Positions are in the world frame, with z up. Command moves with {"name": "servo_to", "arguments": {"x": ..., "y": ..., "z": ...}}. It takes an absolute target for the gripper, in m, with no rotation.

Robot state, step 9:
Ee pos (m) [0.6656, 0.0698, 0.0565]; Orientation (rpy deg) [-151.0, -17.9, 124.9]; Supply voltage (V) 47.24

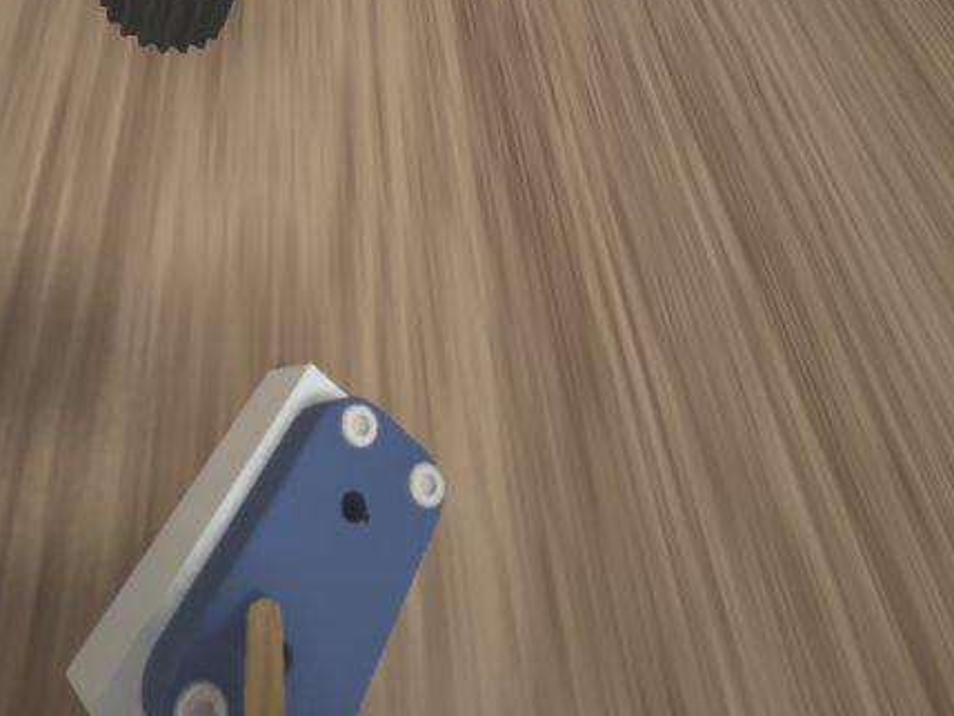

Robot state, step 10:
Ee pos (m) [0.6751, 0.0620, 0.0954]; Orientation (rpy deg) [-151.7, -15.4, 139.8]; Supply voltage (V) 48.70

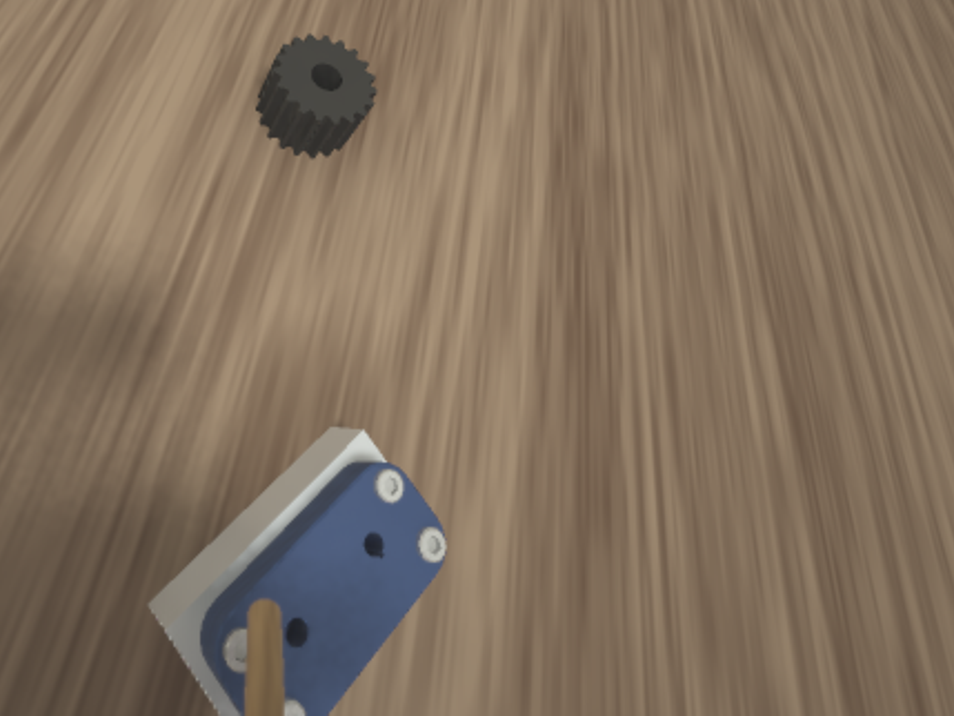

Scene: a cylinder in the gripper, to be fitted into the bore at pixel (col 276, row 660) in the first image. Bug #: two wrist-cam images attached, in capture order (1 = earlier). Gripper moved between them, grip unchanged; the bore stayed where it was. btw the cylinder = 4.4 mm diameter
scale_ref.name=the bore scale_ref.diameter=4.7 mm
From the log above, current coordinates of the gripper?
[0.6751, 0.0620, 0.0954]
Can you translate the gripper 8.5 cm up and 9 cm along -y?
{"name": "servo_to", "arguments": {"x": 0.6751, "y": -0.0280, "z": 0.1804}}
